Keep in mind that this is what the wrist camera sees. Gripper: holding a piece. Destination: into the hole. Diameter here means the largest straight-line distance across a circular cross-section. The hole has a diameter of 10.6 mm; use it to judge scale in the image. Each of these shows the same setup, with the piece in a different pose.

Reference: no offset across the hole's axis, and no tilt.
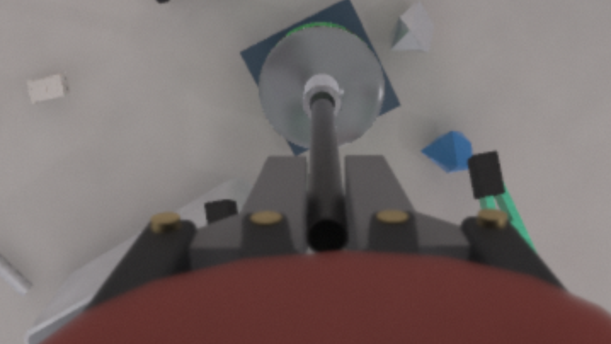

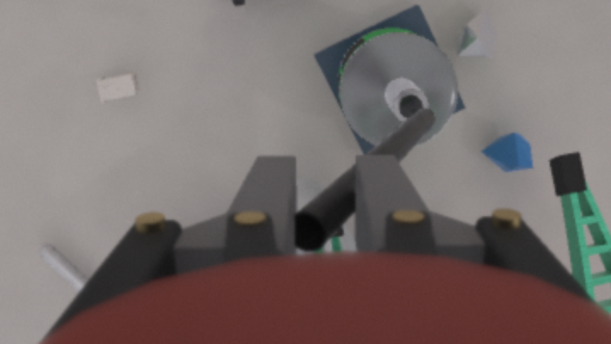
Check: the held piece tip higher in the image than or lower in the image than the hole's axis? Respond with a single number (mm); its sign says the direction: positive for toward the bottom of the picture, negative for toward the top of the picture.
-1.2
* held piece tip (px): [424, 118]
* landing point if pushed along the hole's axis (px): [413, 104]

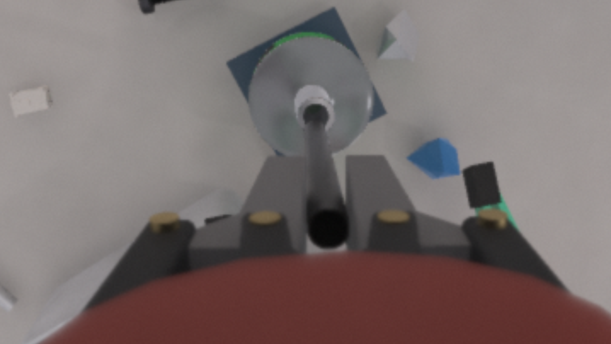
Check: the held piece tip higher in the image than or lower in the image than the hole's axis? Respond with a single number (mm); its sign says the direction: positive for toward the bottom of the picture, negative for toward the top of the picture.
3.6
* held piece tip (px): [314, 130]
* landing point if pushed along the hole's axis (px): [313, 125]

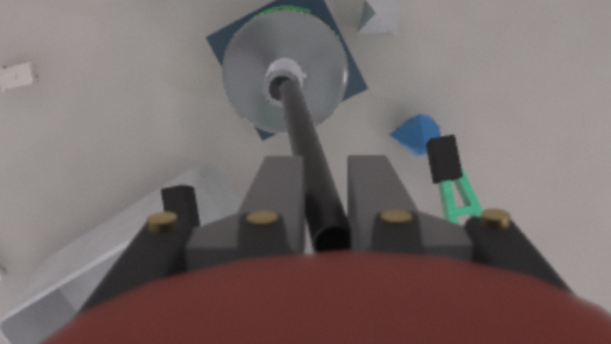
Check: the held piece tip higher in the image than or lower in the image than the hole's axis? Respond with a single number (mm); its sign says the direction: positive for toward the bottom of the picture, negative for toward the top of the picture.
-1.4
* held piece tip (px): [289, 90]
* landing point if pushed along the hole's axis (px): [290, 84]
